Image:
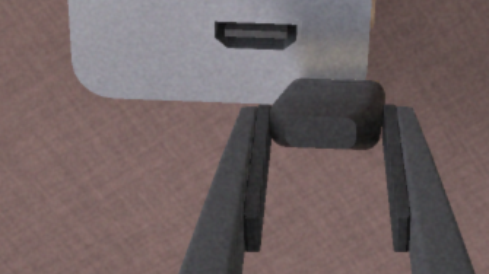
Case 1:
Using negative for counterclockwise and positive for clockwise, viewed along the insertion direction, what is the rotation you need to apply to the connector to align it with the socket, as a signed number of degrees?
+2°
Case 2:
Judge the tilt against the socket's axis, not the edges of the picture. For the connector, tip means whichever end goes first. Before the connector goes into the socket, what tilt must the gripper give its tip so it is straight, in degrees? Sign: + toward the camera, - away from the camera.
+18°
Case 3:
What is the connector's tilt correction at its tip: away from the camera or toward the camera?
The tip needs 18° toward the camera.
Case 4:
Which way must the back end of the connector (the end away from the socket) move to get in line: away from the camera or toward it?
Away from the camera
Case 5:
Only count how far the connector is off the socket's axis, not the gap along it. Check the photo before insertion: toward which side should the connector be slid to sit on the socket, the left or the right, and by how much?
The left, 16 mm
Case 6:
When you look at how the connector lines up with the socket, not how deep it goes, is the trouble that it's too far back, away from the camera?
Yes
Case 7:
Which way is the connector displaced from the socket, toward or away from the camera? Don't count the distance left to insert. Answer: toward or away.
away
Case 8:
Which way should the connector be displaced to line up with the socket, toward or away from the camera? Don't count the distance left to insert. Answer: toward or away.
toward
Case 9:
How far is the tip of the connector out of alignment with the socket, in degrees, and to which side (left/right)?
7 degrees, right
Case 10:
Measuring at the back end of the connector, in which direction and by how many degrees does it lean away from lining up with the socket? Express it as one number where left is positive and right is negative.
+7°
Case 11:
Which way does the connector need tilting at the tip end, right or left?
Left
